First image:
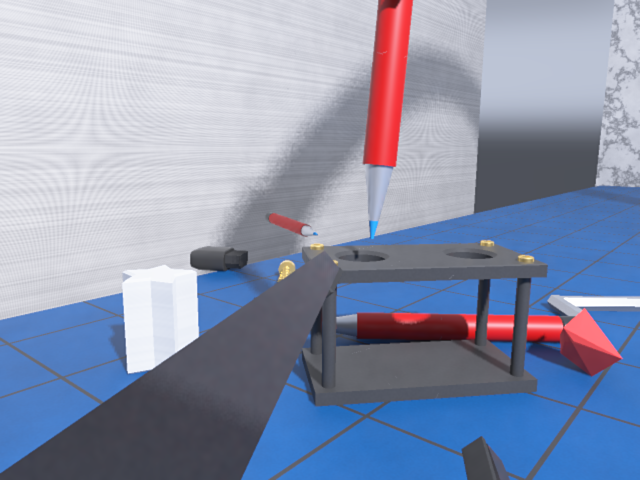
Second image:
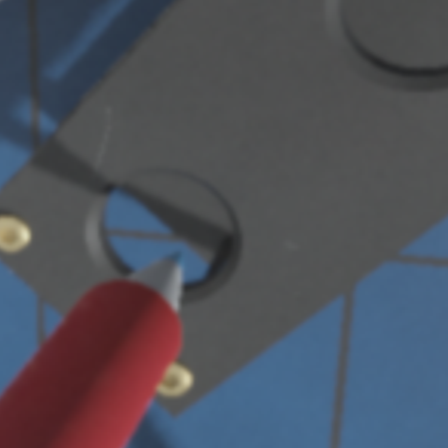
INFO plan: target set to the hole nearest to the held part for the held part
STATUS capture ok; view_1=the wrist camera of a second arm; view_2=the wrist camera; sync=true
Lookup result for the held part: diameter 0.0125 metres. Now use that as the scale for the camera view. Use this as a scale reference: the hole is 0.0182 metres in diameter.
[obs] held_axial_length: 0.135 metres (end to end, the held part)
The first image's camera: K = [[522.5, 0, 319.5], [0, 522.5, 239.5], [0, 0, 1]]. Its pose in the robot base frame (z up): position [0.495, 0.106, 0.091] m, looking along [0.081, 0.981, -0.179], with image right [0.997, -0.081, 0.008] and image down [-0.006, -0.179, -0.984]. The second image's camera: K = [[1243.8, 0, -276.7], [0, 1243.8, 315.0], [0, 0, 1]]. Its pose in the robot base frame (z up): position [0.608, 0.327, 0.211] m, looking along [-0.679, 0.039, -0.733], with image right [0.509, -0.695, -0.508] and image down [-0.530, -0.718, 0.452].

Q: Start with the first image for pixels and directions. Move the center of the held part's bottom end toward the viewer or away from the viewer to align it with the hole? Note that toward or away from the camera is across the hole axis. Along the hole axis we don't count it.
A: Away
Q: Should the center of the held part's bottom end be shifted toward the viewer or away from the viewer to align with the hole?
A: Away
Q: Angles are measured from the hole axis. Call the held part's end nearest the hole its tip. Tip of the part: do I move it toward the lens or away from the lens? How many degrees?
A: Away from the lens, 5°
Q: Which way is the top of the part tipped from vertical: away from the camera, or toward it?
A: away
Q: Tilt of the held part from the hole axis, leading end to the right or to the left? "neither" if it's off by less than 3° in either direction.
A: Left
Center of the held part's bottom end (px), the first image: [371, 238]
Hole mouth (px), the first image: [361, 255]
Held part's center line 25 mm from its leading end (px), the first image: [378, 171]
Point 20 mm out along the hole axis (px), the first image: [362, 203]
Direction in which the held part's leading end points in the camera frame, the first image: [-0.09, 0.99, 0.10]
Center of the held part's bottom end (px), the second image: [178, 255]
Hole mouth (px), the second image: [161, 238]
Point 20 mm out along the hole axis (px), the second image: [122, 302]
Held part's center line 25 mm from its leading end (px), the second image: [130, 323]
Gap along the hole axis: 6.9 mm
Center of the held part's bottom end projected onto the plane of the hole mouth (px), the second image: [190, 234]
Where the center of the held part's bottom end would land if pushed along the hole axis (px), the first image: [371, 256]
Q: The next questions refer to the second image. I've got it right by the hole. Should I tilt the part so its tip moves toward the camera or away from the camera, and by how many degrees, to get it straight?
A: Tip toward the camera, 6°
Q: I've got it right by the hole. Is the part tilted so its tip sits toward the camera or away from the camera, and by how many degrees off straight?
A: Tip away from the camera, 6°
